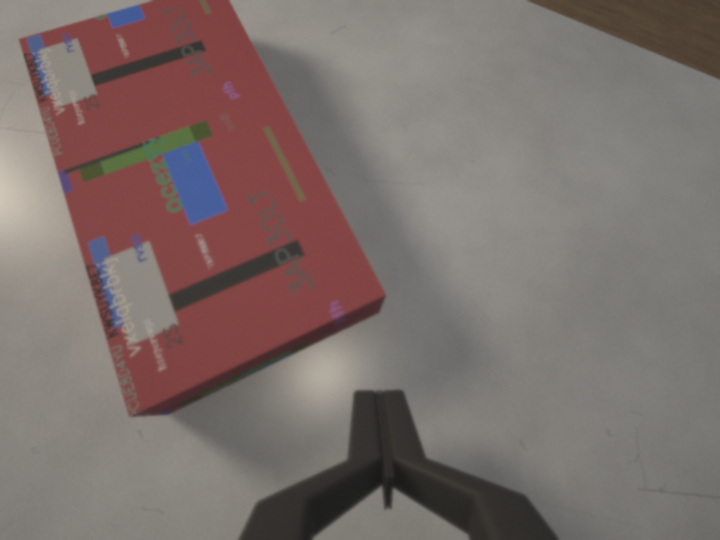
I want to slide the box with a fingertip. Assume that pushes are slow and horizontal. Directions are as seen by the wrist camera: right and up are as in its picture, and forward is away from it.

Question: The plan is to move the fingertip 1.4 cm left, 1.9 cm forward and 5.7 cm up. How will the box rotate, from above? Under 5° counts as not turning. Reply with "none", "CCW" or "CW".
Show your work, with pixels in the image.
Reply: The push goes from [378, 404] to [333, 215].
In the image, it goes mostly up.
The center of mass is at [196, 174]. Projected to the push's height, it's at [192, 167].
The push's line passes right of the center of mass.
Pushing up, right of the center of mass, turns it counterclockwise.
Answer: CCW
